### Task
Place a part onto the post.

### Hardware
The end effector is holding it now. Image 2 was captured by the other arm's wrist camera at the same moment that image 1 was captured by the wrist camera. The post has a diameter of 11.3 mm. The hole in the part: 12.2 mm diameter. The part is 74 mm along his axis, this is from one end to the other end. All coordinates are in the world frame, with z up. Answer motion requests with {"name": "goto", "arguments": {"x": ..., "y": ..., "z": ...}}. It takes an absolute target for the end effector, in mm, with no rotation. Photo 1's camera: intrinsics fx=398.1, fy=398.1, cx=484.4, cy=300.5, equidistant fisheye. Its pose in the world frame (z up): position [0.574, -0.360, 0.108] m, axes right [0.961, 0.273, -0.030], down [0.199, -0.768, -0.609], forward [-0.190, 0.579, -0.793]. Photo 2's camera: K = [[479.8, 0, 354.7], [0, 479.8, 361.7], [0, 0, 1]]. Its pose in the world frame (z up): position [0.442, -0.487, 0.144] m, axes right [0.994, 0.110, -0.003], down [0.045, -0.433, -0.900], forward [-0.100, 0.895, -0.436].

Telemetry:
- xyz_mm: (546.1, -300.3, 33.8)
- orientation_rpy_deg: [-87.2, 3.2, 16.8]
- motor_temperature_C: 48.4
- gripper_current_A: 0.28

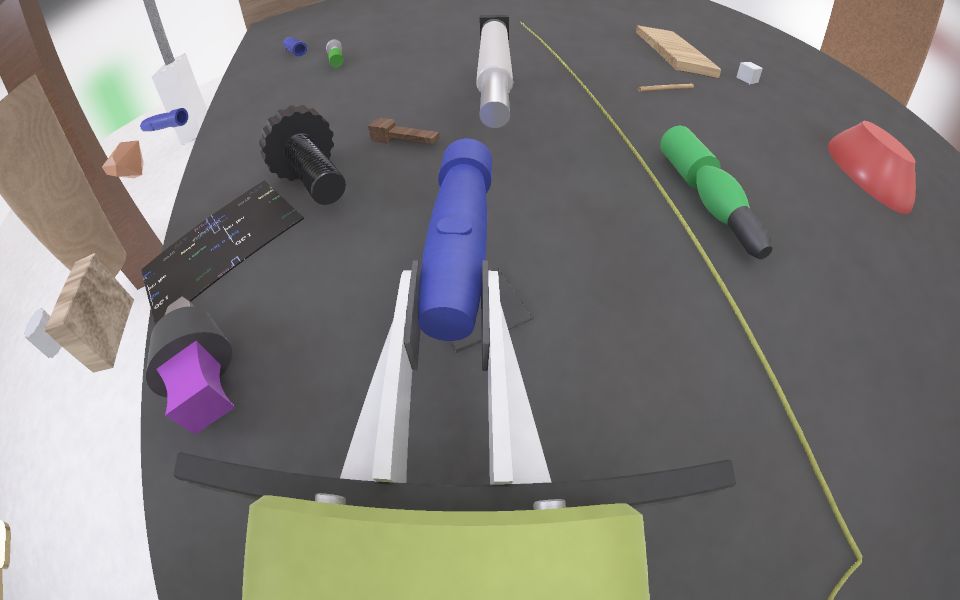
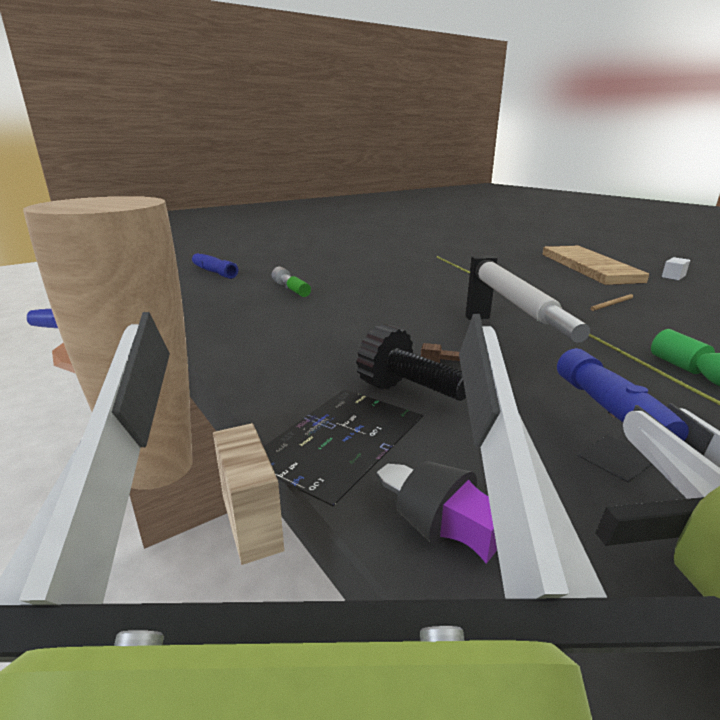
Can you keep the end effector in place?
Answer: {"name": "goto", "arguments": {"x": 546.1, "y": -300.3, "z": 33.8}}

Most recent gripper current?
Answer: 0.28 A
